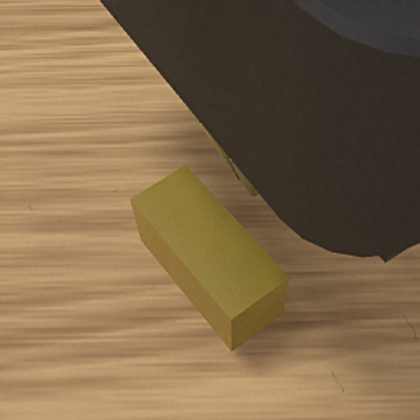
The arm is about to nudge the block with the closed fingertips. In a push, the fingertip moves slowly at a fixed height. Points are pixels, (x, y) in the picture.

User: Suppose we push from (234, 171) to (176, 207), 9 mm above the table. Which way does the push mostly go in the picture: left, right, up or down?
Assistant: left

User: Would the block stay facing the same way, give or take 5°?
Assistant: No
